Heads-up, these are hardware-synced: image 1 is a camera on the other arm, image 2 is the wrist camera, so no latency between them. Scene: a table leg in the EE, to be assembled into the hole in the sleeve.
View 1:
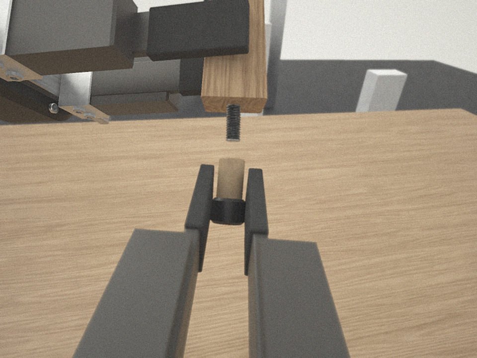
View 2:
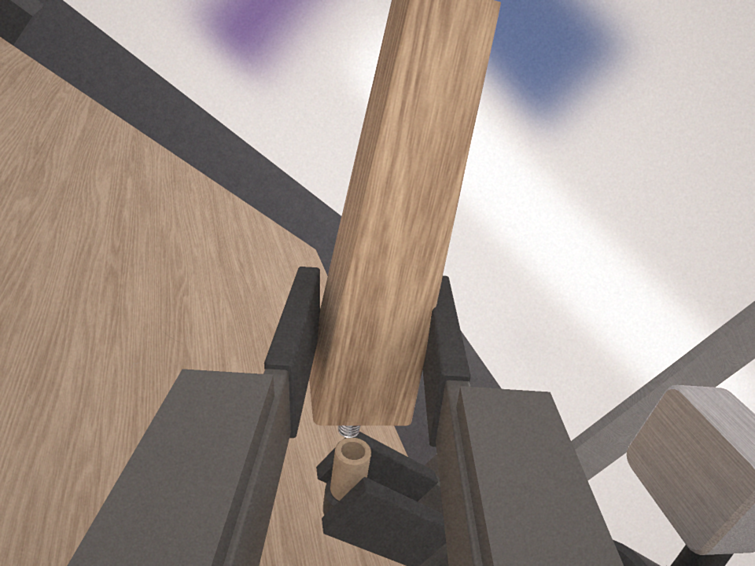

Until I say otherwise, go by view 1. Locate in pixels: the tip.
x=233, y=141
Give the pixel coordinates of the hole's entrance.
x=232, y=159
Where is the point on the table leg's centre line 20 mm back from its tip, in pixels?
x=234, y=90
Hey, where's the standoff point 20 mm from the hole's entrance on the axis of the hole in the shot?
x=236, y=107
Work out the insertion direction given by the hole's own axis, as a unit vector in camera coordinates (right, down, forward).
[-0.08, 0.99, -0.07]
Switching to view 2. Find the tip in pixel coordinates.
x=348, y=430
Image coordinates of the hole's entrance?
x=353, y=449
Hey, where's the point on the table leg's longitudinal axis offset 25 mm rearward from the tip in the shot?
x=364, y=355
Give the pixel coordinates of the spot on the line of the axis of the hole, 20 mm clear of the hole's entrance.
x=361, y=391
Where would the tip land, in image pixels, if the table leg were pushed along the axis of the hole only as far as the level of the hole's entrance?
x=345, y=450
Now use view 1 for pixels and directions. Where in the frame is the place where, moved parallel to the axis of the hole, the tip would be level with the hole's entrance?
x=231, y=159
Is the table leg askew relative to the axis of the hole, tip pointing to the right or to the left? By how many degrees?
3° right
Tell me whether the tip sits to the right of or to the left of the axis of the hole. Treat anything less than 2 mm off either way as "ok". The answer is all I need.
ok
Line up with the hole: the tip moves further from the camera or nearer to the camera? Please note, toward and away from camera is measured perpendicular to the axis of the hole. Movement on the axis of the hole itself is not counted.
Nearer
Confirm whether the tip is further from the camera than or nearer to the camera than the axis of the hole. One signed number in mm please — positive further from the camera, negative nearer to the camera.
2.3
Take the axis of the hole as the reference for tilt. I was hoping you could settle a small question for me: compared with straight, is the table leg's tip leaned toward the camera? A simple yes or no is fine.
No
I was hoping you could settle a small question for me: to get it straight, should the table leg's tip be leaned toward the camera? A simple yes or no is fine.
Yes
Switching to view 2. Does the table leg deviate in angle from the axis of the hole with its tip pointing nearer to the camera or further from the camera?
Further
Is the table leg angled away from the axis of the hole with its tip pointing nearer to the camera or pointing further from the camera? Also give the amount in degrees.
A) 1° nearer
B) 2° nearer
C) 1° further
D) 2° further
D
